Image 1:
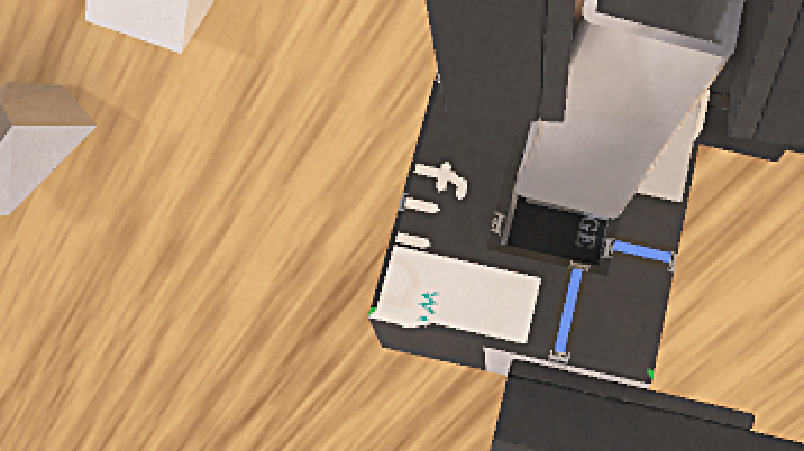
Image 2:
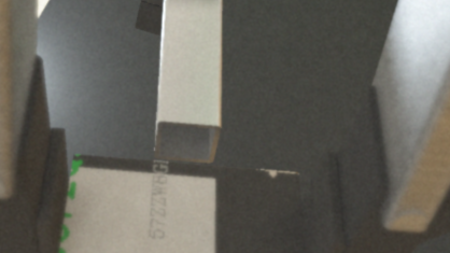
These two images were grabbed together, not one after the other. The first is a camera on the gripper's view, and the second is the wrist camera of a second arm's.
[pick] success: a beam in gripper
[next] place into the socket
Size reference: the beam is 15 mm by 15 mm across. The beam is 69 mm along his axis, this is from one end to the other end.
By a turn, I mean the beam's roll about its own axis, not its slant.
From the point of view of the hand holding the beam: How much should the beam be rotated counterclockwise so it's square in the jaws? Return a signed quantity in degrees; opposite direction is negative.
8
